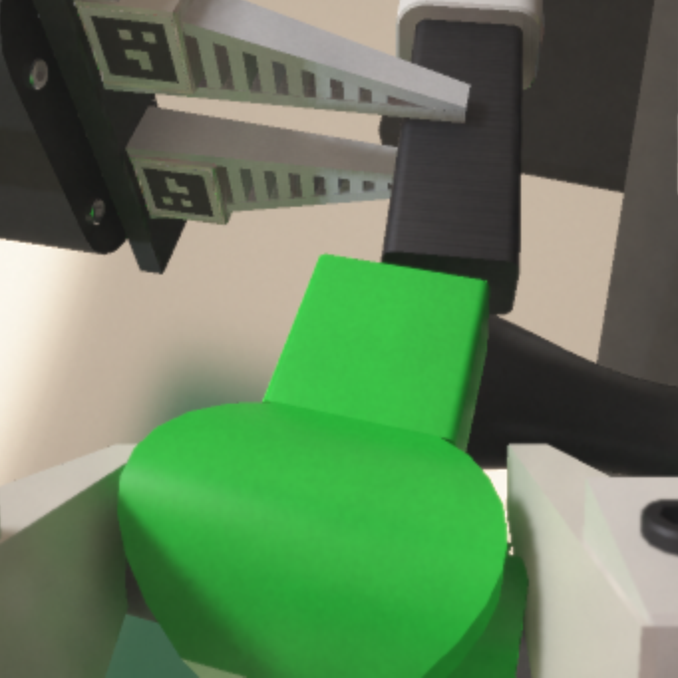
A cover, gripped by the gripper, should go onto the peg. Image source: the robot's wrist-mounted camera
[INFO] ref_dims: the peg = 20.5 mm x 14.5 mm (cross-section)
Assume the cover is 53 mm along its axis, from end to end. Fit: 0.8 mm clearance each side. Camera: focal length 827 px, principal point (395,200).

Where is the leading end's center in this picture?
(405,303)
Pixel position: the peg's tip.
(448,284)
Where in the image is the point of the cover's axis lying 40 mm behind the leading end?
(325,578)
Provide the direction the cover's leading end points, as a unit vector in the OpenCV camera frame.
[0.25, -0.73, 0.63]
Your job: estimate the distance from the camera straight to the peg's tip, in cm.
12.6 cm
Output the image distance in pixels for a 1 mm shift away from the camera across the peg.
3.8
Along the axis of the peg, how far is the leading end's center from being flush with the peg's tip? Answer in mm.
4.0 mm
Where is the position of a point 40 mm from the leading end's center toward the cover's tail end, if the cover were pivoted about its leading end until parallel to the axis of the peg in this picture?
(371,588)
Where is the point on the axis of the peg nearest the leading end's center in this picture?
(446,307)
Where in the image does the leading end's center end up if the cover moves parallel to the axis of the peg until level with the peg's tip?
(408,281)
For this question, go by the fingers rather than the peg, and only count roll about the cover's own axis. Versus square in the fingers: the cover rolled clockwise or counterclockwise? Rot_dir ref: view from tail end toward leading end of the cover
Counterclockwise
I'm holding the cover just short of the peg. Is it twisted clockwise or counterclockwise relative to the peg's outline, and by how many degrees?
Counterclockwise, 3 degrees.
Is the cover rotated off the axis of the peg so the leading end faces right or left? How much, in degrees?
Right, 8 deg
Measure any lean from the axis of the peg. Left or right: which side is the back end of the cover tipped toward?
Left
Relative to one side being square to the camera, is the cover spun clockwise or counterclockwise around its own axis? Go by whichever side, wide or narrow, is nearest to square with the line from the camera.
Counterclockwise
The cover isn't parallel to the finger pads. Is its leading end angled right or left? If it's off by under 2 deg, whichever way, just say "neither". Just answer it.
Right
